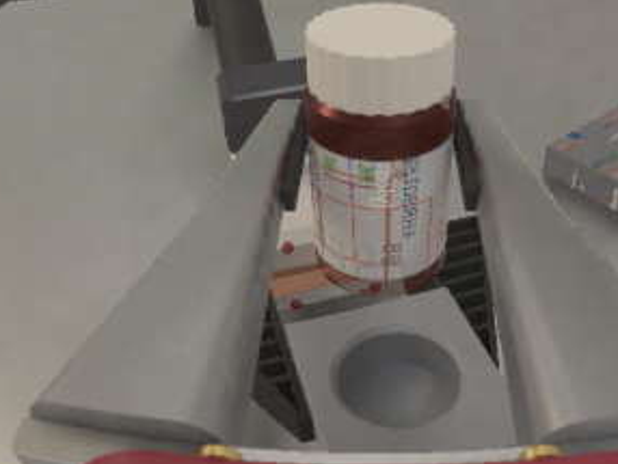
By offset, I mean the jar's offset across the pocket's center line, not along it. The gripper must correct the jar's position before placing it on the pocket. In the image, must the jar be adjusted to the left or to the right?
To the right
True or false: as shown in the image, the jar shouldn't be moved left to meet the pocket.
True
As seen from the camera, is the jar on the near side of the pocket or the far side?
far
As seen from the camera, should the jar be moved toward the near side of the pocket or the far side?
near
